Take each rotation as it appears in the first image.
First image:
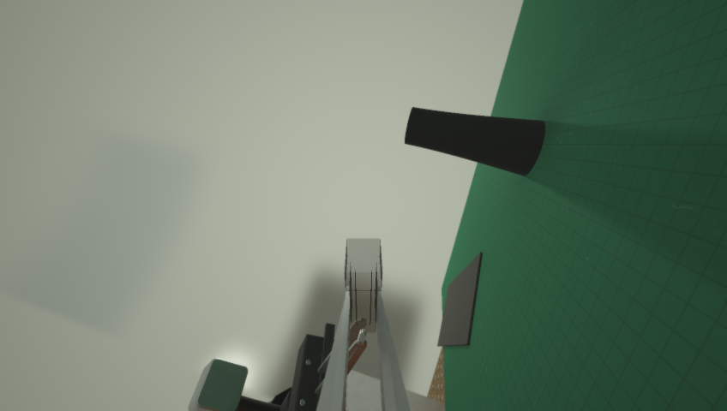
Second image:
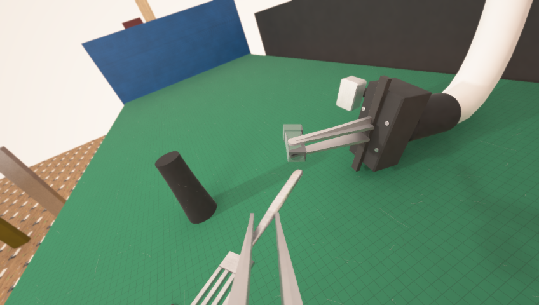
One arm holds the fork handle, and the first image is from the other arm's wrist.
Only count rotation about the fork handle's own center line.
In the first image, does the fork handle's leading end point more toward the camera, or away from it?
toward

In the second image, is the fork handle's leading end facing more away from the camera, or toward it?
away

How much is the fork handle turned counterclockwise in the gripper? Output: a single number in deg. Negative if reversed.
-17.5
